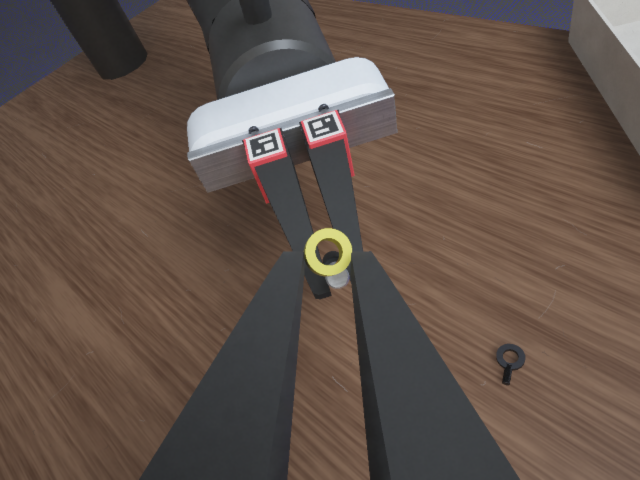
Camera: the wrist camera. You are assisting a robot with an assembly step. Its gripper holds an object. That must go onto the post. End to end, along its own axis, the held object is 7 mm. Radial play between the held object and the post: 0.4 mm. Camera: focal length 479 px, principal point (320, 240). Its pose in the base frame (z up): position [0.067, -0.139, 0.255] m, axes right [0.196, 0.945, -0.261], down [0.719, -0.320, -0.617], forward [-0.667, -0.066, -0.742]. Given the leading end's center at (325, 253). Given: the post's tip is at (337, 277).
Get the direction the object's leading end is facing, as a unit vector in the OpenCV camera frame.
[-0.14, 0.13, 0.98]

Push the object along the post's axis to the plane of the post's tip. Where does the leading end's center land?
(325, 253)

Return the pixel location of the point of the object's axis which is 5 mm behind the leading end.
(328, 252)

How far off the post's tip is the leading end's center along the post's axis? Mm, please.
Unclear from nearly end-on: roughly 0 to 7 mm. A look from the side would help.

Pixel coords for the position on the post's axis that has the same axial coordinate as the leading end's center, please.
(337, 278)

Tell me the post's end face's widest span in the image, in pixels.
21 px

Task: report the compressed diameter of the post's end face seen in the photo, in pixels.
20 px

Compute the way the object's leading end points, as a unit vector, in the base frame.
[-0.59, -0.24, -0.77]

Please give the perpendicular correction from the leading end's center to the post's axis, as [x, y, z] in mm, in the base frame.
[6.7, 1.1, -6.0]

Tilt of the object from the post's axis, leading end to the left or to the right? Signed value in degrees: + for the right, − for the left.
-9

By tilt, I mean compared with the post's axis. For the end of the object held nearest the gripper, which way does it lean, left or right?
right

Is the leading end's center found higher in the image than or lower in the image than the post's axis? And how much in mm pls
higher, 8 mm

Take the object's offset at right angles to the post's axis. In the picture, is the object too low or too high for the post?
It's too high in the picture.

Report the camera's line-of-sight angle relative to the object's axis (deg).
11°

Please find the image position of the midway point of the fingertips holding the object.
(327, 261)

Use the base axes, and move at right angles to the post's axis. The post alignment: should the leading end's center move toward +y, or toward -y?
+y

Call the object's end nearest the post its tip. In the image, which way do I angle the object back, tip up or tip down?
Tip up

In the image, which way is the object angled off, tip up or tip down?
Tip down

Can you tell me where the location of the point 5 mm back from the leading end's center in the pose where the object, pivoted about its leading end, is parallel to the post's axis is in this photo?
(325, 254)

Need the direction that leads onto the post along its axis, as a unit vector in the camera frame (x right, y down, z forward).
[0.01, 0.00, 1.00]

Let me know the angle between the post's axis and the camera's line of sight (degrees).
5°

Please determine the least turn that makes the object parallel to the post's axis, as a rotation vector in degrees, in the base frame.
[8, 4, -7]

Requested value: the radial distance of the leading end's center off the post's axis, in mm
9 mm
